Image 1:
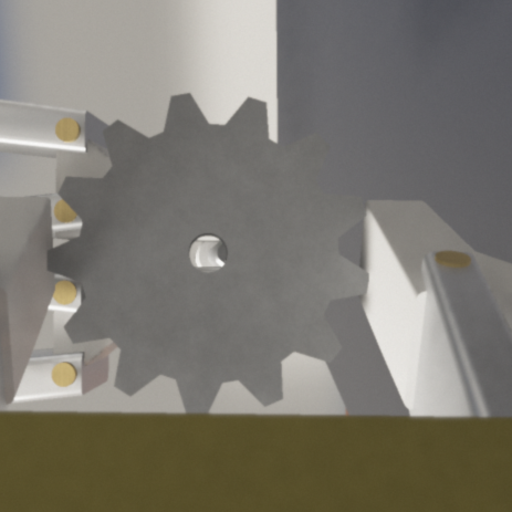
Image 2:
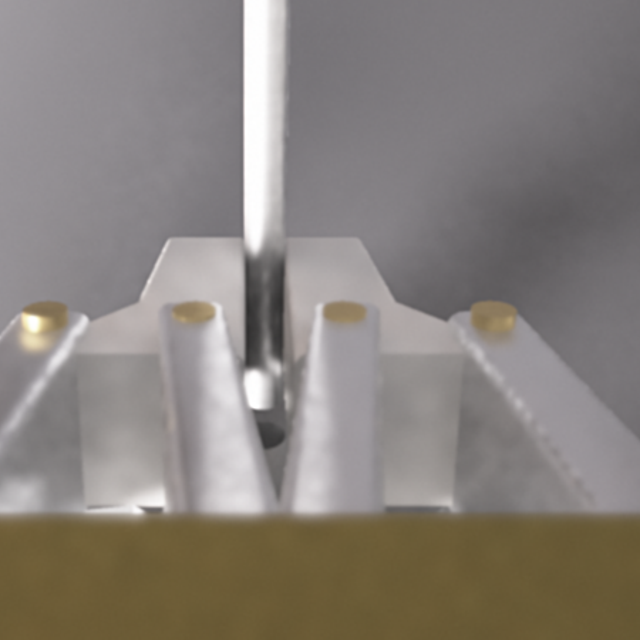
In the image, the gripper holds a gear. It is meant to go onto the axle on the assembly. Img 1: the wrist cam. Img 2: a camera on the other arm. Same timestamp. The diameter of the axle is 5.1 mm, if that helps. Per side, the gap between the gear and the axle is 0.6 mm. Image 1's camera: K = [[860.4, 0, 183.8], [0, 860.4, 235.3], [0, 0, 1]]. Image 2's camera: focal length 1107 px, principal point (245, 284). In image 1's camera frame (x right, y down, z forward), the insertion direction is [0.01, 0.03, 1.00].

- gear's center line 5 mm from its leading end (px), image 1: (208, 253)

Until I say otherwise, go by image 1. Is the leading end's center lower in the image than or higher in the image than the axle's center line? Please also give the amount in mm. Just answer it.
0.2 mm lower

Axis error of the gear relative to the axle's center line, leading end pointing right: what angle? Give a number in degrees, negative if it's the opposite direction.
1

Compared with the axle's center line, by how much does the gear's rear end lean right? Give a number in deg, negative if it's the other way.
-1
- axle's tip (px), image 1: (228, 253)
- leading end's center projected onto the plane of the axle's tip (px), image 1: (207, 254)
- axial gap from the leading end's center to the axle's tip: 3.0 mm

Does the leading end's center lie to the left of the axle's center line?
yes

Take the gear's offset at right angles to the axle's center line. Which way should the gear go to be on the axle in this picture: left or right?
right
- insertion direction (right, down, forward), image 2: [0.00, -0.87, -0.49]
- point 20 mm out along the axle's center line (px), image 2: (262, 515)
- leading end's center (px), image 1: (208, 254)
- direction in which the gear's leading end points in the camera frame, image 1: [0.03, 0.05, 1.00]
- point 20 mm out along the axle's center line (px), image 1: (233, 251)
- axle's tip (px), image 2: (263, 400)
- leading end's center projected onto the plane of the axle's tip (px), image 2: (261, 416)

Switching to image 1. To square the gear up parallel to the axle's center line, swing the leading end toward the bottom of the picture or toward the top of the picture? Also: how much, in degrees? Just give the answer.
1° up
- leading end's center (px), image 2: (261, 435)
